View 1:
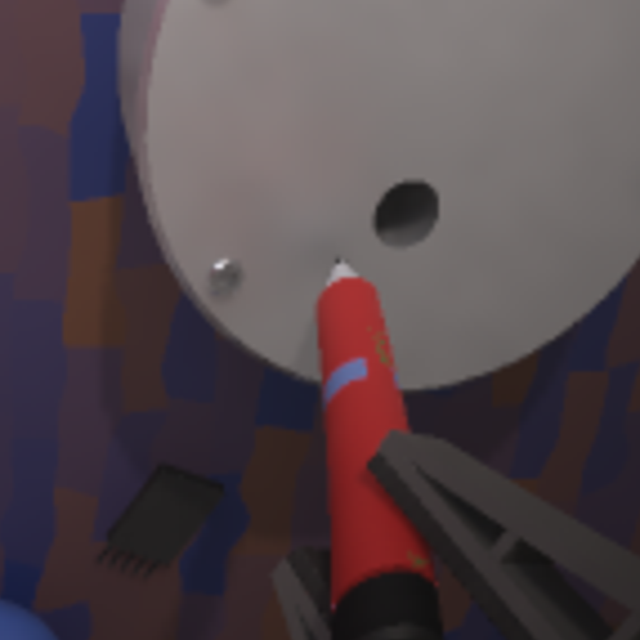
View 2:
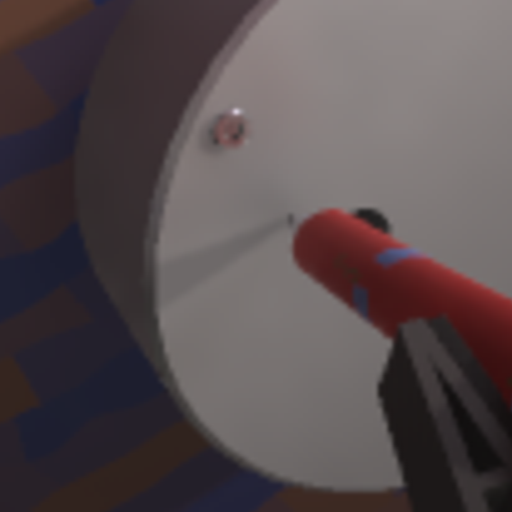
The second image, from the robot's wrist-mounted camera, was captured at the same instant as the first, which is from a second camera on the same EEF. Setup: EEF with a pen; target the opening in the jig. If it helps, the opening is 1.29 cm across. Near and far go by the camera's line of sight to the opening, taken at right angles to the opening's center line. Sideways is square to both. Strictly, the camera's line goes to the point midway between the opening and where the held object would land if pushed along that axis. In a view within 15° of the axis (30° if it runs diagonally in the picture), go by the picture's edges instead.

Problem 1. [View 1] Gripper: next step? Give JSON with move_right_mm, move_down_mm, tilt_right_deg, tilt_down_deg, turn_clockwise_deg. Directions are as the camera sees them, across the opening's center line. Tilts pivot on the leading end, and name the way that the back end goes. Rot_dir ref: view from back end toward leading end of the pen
{"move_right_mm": 12.3, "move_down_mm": -7.4, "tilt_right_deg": 10, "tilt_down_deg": -2, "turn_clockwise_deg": 0}

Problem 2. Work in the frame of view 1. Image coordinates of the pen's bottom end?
[338, 260]

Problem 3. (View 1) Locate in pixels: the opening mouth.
[406, 214]

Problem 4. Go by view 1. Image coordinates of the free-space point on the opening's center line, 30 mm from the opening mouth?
[466, 273]

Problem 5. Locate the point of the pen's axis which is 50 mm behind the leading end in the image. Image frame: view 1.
[362, 402]

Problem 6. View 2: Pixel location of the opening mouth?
[356, 244]

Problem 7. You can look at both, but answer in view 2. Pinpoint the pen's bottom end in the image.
[290, 218]

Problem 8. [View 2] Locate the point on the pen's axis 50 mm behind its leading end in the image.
[402, 292]

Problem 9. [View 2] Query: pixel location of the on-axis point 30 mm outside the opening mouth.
[443, 306]

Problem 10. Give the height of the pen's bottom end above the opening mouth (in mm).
0.2 mm

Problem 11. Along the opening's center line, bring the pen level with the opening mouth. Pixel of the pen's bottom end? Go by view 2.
[290, 218]

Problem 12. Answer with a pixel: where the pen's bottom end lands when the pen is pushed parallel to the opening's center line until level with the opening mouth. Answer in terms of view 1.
[338, 259]
